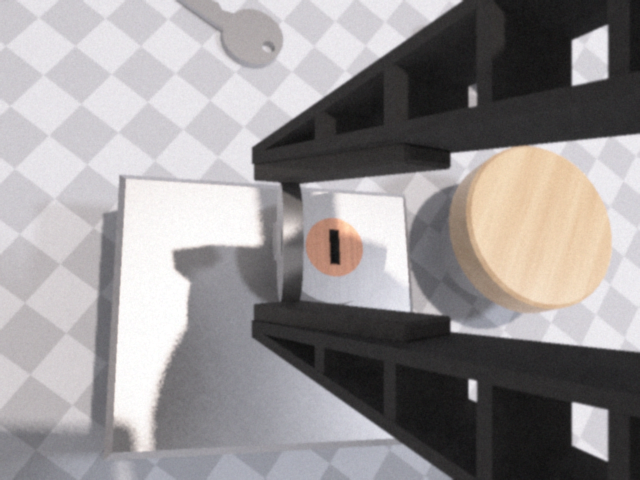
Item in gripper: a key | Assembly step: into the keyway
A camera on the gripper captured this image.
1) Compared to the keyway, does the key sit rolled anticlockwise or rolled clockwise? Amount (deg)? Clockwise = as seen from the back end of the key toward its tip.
1 deg anticlockwise
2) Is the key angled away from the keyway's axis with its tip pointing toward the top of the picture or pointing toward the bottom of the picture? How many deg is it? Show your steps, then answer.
Tip at (276, 241)
30 mm back along its center line: (286, 242)
If it were straight, that would be at (316, 197)
The difference has a component of 44.6 px toward the bottom of the picture
At about 5.85 px/mm, that's 44.6 / 5.85 = 7.6 mm
Its back end leans asin(7.6 / 30) = 15° that way, so its tip points toward the top of the picture
So: 15 deg up
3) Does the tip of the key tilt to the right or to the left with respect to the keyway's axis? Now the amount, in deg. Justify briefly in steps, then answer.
Tip at (276, 241)
30 mm back along its center line: (286, 242)
If it were straight, that would be at (316, 197)
The difference has a component of 27.5 px to the left
At about 5.93 px/mm, that's 27.5 / 5.93 = 4.6 mm
Its back end leans asin(4.6 / 30) = 9° that way, so its tip points to the right
So: 9 deg right
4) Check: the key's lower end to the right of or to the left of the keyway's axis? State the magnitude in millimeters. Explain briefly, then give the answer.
Tip at (276, 241), keyway at (334, 246)
Gap along the axis ≈ 4.2 mm
Pushed straight in, it lands at (272, 246)
Its miss has a component of 62.1 px to the left
Scale that way ≈ 4.4 px/mm
Offset = 62.1 / 4.4 = 14.1 mm
So: 14.1 mm left
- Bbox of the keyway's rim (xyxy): [328, 229, 340, 264]
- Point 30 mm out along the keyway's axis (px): (386, 207)
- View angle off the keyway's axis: 23 deg
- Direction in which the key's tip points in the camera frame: [-0.12, 0.00, 0.99]
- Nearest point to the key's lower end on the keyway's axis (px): (340, 242)
